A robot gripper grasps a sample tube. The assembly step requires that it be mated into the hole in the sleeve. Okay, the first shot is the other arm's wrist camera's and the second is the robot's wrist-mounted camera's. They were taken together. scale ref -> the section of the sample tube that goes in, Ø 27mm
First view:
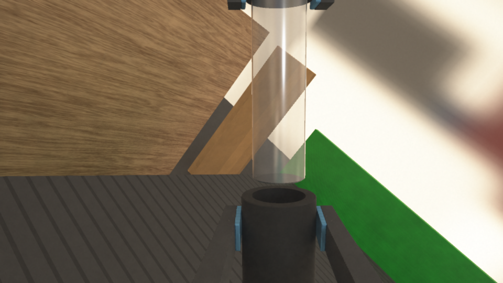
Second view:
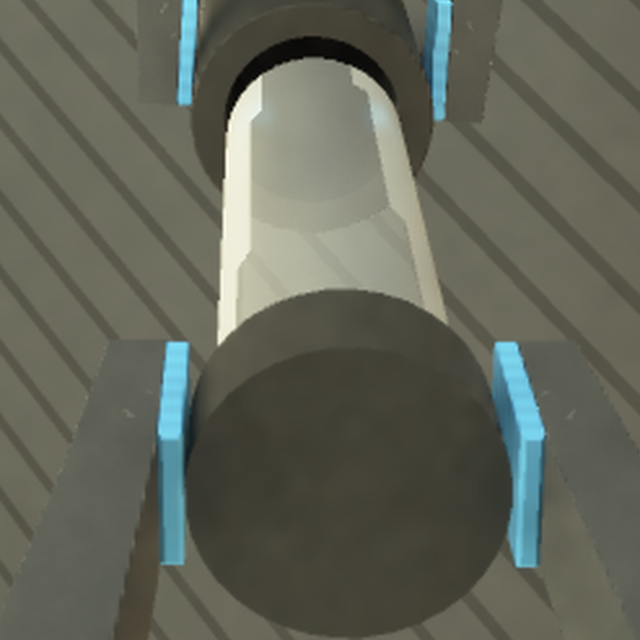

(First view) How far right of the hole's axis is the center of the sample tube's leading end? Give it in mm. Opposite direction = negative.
0.0
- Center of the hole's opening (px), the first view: (278,195)
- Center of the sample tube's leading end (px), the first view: (278,178)
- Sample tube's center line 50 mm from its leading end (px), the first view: (278,80)
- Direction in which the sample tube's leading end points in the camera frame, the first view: [0.01, 0.99, 0.13]
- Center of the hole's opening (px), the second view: (311,120)
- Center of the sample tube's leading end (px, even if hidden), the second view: (313,139)
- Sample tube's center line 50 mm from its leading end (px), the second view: (327,276)
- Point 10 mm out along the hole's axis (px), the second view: (314,142)
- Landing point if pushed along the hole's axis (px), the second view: (311,120)
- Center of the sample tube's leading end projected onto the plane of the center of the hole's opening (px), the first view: (278,195)
